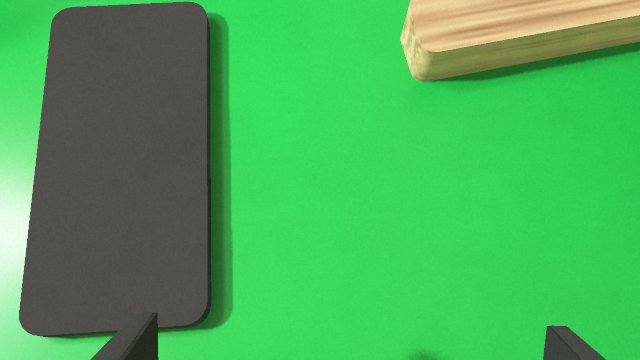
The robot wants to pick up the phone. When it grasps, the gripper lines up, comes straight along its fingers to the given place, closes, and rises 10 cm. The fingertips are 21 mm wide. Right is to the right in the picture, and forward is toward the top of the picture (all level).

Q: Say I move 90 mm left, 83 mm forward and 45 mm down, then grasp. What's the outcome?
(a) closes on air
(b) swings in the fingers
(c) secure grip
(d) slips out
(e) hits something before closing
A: a
